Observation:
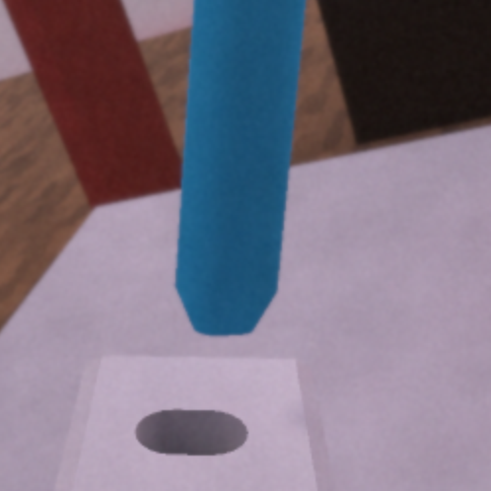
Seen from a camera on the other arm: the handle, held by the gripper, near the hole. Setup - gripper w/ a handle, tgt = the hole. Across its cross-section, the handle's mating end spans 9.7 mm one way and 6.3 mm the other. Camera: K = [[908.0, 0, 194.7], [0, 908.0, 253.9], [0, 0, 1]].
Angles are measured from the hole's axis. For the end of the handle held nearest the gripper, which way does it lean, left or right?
right

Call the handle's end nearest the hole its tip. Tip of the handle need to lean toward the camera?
No

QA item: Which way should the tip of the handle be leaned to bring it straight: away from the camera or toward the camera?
The tip should be leaned 7.8° away from the camera.

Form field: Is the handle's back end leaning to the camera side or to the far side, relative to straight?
The back end leans 7.8° to the far side.

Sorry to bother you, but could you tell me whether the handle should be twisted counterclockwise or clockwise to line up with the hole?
Clockwise

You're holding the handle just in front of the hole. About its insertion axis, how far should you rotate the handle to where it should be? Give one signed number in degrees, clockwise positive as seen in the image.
+19.5°

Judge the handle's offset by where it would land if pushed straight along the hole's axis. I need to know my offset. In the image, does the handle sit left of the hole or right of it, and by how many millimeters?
Right of it, 2.9 mm
